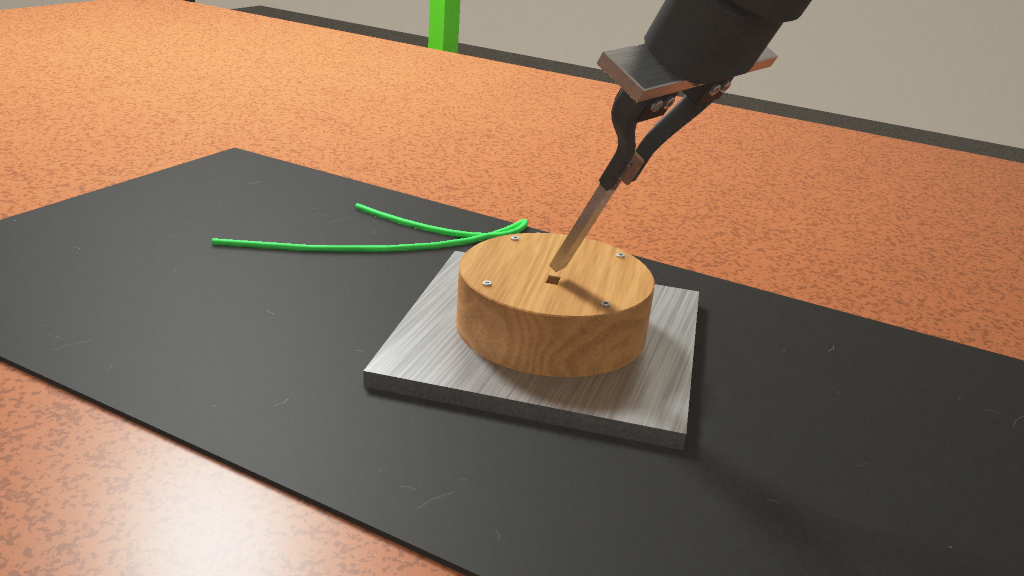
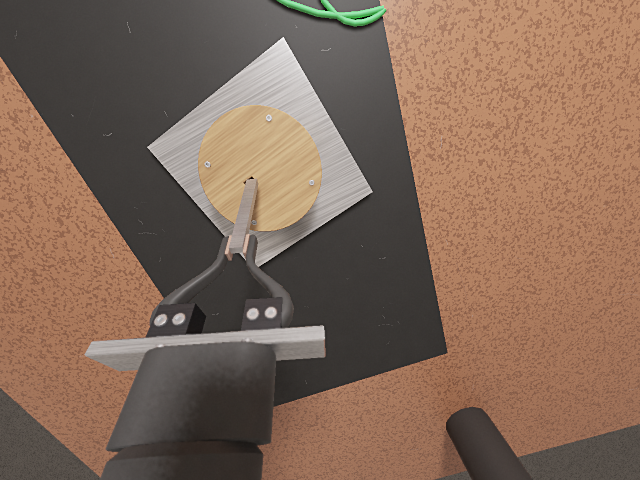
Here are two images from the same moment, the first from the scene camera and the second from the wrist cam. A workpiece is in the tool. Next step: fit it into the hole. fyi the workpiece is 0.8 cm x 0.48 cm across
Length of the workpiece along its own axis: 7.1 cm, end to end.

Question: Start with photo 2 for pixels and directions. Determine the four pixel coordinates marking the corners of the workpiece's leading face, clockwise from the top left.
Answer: (246, 179), (256, 178), (258, 183), (248, 184)
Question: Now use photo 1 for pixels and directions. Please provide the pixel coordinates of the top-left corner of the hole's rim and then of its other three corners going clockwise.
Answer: (549, 275), (560, 277), (557, 284), (545, 282)
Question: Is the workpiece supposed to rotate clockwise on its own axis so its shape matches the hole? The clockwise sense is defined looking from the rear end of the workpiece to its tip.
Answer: No
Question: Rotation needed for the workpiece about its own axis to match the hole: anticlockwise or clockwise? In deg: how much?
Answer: Anticlockwise, 28 degrees
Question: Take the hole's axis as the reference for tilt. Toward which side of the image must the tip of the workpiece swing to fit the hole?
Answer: Right
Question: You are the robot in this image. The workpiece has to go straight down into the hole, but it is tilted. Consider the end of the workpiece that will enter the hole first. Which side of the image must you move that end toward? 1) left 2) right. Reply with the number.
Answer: 2
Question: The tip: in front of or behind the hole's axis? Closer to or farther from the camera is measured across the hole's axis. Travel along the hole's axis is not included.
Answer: Behind
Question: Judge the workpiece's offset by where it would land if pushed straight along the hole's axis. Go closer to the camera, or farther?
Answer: Closer.
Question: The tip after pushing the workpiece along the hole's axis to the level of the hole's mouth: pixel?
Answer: (556, 277)
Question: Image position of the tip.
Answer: (557, 266)
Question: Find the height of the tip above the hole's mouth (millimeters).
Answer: 5.9 mm
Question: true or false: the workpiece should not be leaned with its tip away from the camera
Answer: true
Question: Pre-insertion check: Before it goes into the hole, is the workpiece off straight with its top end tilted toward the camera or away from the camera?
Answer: Its top end is tilted 19° toward the camera.
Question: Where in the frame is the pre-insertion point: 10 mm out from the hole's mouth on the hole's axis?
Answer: (555, 261)
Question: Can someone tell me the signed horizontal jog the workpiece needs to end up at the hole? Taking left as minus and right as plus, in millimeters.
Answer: -1.3 mm
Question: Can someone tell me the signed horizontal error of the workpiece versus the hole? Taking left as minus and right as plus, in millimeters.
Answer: +1.3 mm
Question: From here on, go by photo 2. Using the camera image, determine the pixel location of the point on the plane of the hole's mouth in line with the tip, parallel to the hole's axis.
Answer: (253, 180)
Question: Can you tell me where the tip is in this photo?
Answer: (252, 181)
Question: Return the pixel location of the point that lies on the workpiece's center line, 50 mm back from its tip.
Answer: (242, 225)
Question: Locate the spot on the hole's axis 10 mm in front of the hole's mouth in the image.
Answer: (247, 184)
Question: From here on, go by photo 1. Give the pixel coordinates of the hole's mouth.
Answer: (553, 279)
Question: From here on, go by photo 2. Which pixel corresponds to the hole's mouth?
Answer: (249, 182)
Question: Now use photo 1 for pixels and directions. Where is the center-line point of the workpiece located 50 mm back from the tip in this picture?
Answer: (603, 194)
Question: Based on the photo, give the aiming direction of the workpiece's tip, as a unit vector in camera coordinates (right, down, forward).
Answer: [-0.37, 0.63, 0.68]
